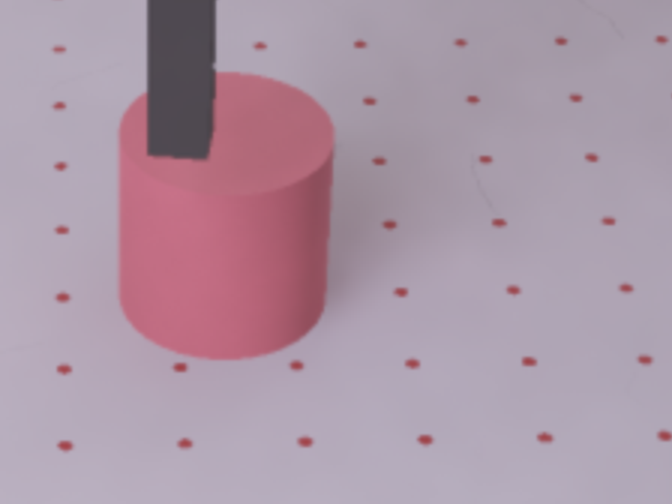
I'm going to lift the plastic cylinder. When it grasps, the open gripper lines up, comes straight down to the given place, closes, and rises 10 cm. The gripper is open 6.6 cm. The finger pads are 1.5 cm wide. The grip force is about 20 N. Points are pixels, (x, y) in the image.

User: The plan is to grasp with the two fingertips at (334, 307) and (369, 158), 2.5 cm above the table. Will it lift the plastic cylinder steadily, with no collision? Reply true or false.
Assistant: false
